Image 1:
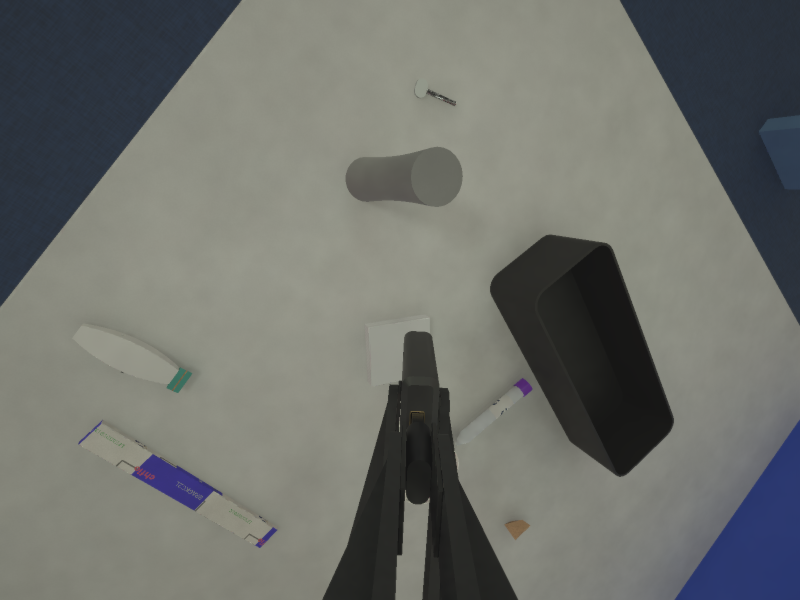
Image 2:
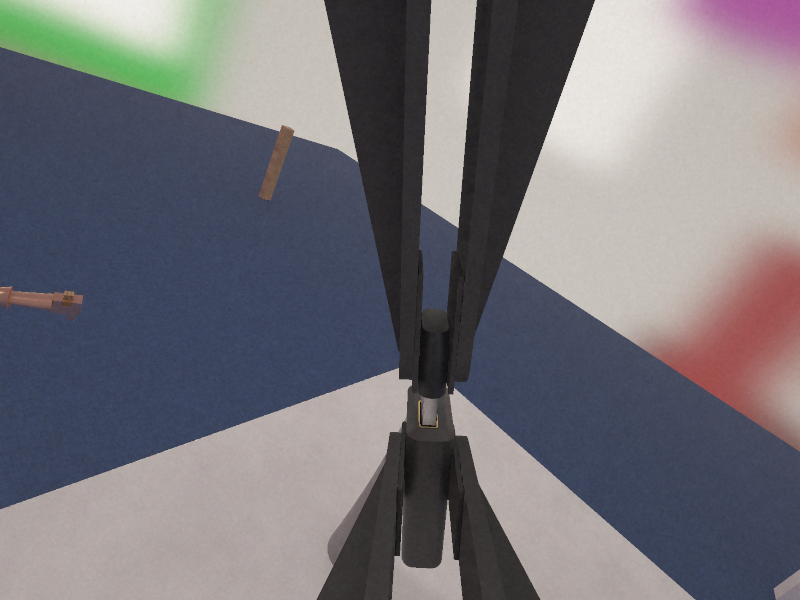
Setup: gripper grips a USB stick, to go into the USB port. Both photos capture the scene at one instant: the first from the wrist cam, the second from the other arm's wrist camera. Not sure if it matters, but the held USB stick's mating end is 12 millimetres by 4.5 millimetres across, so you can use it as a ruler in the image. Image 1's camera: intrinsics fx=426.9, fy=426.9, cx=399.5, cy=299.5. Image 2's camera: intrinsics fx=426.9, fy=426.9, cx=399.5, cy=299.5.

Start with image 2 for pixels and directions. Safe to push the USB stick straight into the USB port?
Yes. It's lined up and straight, so slide it straight in.
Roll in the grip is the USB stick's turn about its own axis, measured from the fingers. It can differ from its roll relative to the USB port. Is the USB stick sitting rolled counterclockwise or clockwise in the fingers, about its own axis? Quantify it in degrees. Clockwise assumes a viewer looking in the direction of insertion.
0 deg
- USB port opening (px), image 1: (416, 426)
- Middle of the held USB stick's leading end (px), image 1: (417, 426)
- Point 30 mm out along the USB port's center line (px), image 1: (417, 475)
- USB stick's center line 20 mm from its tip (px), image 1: (417, 457)
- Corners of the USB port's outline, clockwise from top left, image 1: (410, 411), (424, 412), (422, 441), (409, 440)
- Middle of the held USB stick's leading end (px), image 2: (428, 413)
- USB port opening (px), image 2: (427, 413)
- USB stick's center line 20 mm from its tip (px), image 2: (432, 359)
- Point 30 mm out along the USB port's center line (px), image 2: (433, 330)
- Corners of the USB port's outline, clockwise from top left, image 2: (419, 401), (434, 401), (436, 427), (420, 426)
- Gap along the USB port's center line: 0.2 mm
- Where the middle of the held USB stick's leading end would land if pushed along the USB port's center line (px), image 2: (428, 413)
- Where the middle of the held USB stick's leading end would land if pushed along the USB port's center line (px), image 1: (417, 426)
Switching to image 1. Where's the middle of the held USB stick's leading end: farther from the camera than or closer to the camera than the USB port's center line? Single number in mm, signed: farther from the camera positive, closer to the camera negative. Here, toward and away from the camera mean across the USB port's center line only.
0.0
